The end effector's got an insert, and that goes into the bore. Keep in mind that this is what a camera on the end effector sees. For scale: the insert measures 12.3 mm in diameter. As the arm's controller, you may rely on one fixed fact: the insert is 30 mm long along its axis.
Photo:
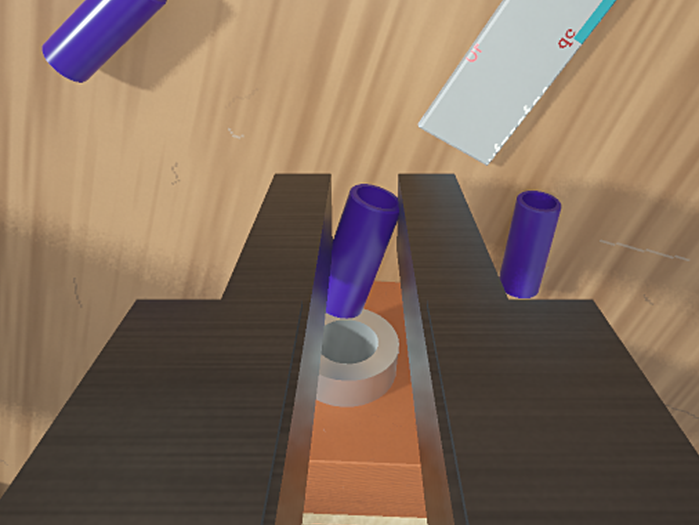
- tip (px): (338, 301)
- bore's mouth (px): (346, 340)
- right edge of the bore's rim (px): (378, 342)
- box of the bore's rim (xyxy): [315, 319, 377, 363]
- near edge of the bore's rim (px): (345, 363)
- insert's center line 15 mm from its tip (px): (357, 251)
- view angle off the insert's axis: 54°
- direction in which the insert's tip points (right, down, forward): [-0.30, 0.84, 0.45]
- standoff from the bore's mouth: 12.6 mm
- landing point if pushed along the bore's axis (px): (336, 340)
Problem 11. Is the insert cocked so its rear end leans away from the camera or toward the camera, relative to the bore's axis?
away
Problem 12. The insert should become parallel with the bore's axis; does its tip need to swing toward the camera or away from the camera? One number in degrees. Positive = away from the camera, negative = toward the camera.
+3
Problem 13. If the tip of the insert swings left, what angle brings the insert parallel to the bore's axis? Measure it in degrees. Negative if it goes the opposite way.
-14
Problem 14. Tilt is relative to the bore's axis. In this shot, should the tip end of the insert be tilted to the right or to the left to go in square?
It should be tilted to the right.
